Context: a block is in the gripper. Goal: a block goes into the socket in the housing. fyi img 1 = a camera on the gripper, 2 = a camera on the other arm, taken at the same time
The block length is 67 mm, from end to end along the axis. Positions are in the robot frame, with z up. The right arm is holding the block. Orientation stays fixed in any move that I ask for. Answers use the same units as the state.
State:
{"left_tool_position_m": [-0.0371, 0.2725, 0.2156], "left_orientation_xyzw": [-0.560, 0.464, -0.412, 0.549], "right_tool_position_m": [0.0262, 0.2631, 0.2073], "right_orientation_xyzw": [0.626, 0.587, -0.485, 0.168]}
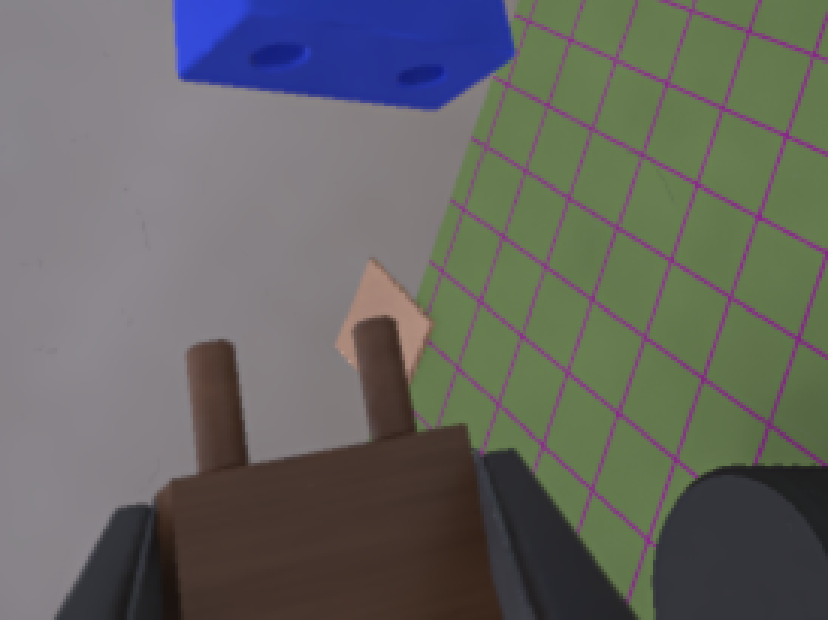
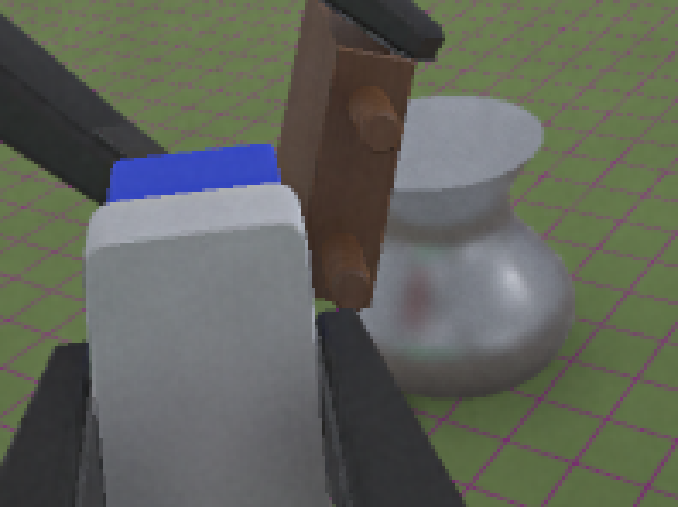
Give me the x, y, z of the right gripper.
[0.0262, 0.2631, 0.2073]
